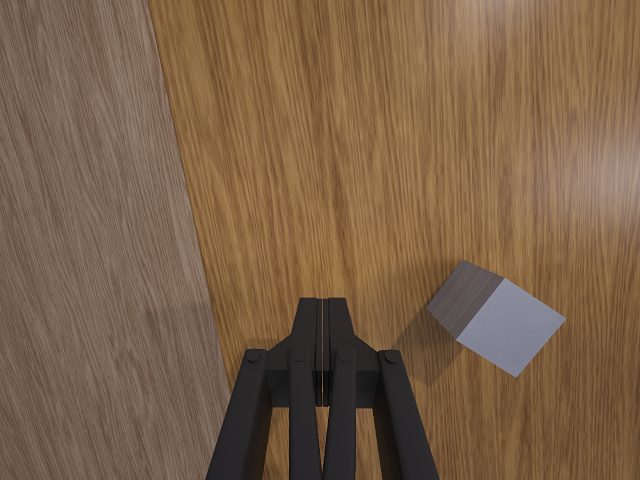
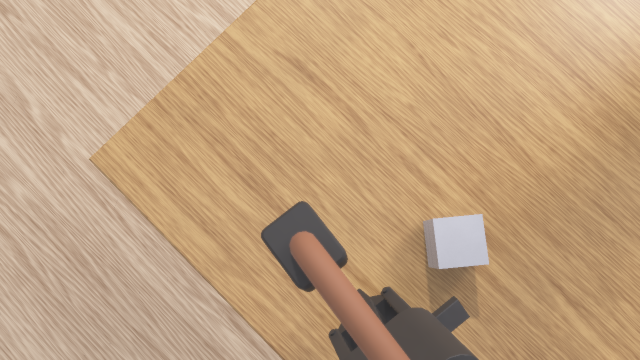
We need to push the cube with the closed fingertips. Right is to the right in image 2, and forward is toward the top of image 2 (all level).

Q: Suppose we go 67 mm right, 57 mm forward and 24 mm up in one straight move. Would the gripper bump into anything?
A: No.
